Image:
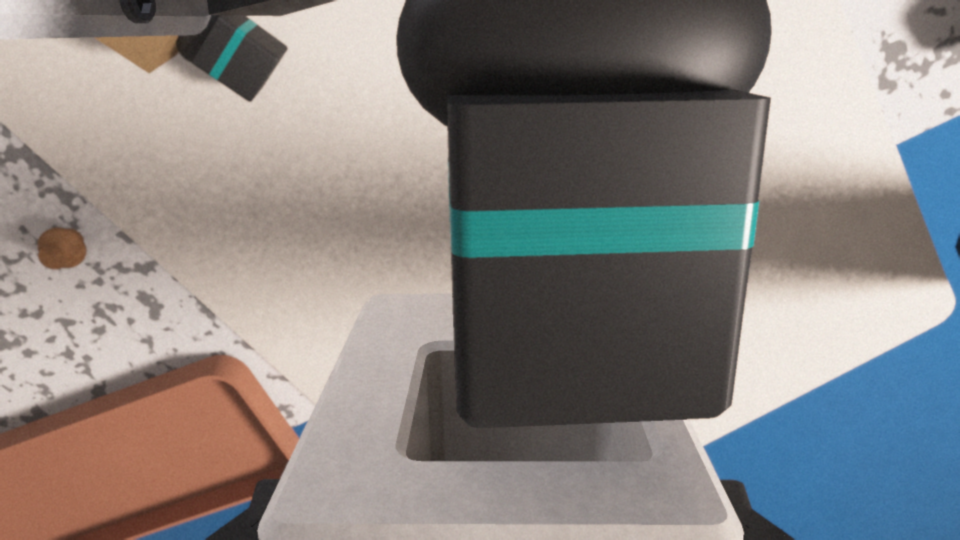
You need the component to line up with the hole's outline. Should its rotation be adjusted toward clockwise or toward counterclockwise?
It should be adjusted toward clockwise.
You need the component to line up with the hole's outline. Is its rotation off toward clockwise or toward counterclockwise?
It's off toward counterclockwise.
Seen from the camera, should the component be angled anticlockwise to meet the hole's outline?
No
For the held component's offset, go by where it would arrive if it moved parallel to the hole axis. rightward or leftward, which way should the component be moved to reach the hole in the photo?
leftward
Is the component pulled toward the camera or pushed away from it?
pulled
